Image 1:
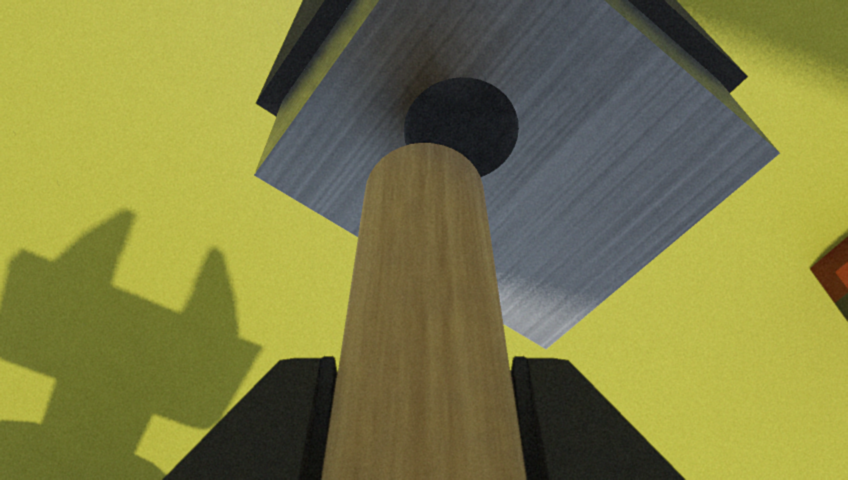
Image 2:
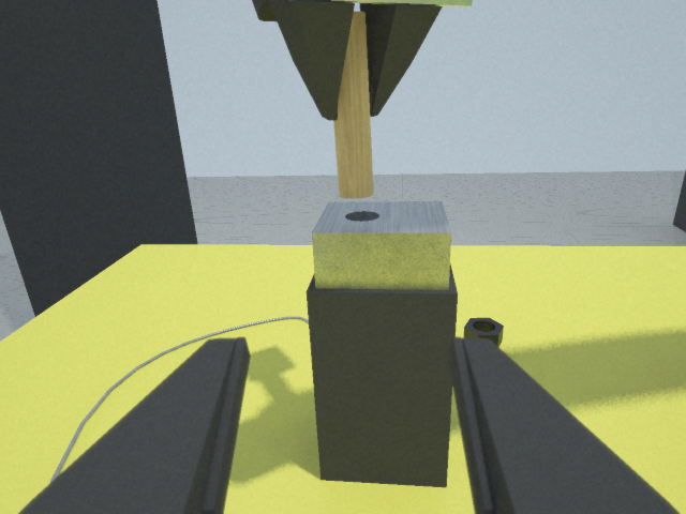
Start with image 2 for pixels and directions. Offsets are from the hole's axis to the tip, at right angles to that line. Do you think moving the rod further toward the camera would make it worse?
Yes

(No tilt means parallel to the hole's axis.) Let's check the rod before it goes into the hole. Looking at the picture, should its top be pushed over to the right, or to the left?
Right

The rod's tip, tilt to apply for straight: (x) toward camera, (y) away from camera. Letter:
y

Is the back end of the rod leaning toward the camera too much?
No

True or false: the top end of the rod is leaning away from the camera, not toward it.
True

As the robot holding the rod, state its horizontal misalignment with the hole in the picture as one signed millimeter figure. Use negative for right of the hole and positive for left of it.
+2 mm

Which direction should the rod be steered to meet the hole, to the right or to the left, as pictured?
It should be steered to the right.
